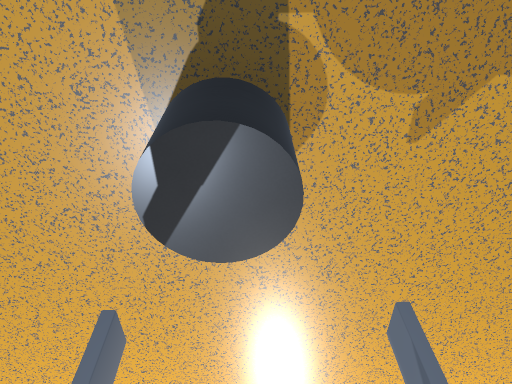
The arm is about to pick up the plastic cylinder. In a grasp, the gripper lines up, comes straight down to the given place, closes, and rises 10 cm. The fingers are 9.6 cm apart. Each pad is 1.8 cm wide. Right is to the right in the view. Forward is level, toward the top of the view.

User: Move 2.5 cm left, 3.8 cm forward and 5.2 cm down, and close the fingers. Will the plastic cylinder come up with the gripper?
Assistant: Yes.
